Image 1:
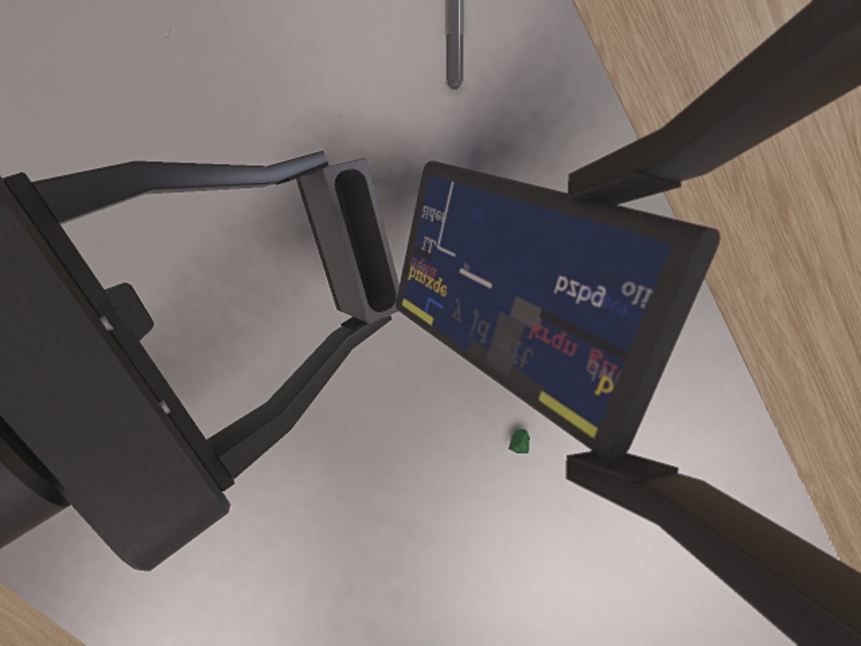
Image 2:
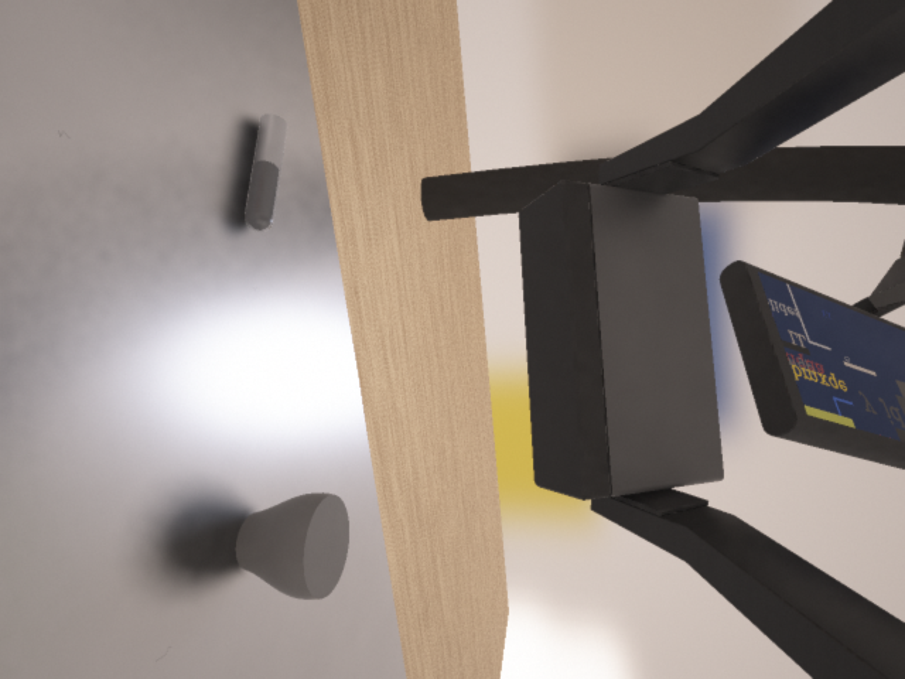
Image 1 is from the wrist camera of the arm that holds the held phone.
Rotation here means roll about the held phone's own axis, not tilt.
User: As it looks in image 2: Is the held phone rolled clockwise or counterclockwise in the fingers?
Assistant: clockwise
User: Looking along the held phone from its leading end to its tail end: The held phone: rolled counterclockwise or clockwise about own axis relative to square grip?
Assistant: clockwise
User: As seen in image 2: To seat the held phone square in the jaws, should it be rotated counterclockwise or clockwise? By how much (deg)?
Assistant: counterclockwise, 2 degrees
